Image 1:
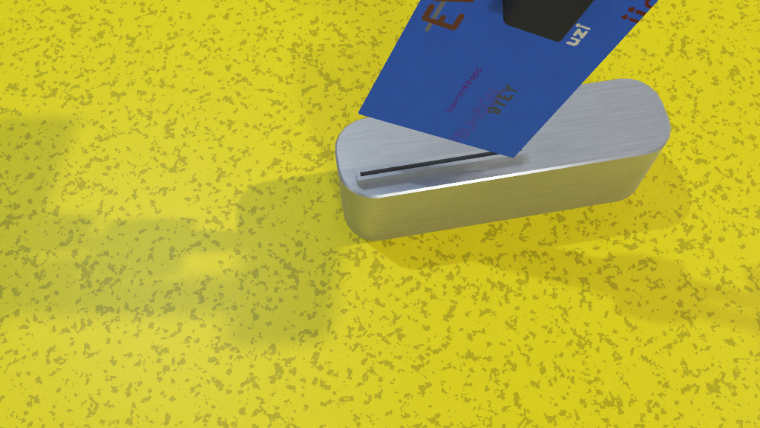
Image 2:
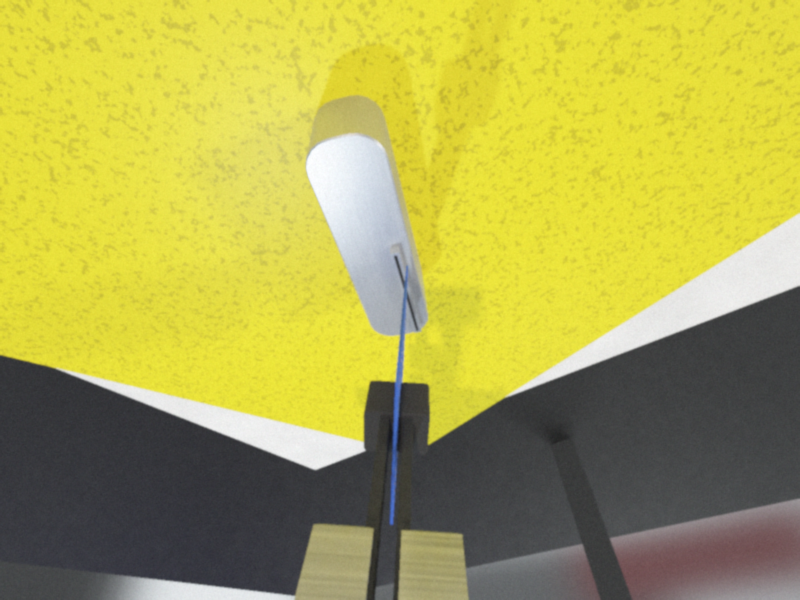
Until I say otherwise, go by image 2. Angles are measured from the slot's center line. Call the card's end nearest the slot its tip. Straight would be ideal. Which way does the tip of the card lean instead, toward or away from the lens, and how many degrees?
Away from the lens, 21.5°

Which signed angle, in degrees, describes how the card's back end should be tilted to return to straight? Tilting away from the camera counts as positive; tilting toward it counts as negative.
+21.5°

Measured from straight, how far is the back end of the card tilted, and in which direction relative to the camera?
21.5°, toward the camera

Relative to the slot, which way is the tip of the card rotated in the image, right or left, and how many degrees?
Right, 4.3 degrees

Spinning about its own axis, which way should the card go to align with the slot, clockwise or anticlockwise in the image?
It should go anticlockwise.

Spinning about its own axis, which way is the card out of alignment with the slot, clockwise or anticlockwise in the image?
It's out clockwise.

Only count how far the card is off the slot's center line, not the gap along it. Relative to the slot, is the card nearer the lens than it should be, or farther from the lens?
Farther

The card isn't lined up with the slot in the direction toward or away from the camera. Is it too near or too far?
Too far

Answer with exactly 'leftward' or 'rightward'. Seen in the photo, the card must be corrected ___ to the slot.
rightward

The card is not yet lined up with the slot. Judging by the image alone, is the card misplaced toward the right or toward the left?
Toward the left
